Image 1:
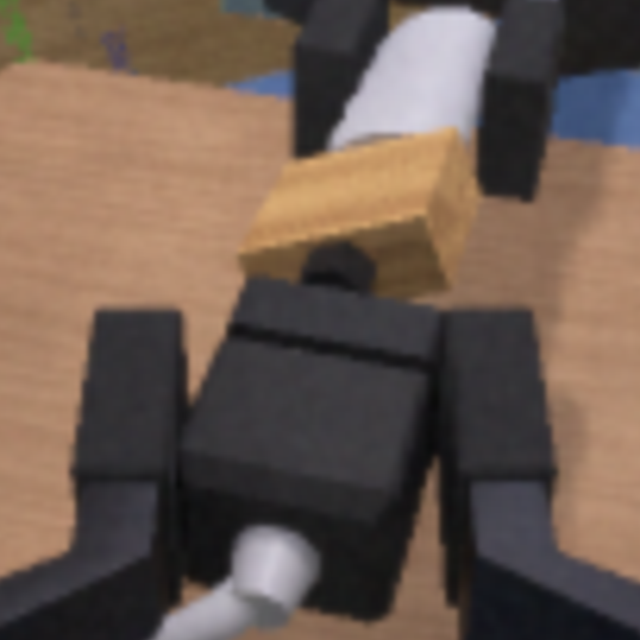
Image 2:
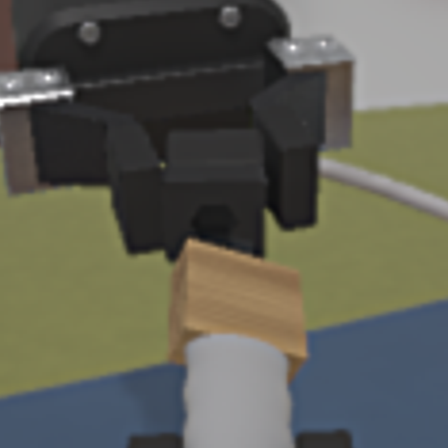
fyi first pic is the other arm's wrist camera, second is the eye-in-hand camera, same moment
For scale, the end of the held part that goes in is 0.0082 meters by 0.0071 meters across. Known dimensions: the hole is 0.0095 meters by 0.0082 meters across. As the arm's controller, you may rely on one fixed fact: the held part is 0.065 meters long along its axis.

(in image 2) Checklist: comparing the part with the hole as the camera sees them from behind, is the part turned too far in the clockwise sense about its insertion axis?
Yes

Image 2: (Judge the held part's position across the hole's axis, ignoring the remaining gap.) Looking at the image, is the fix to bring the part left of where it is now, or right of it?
The fix is to bring it left.

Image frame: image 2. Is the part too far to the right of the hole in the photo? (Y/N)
Y

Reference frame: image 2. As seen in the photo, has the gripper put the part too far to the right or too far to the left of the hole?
It has put it too far to the right.

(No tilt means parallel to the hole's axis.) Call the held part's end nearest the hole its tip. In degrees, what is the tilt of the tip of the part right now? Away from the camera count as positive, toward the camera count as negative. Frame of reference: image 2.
-10°

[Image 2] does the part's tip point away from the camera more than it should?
no
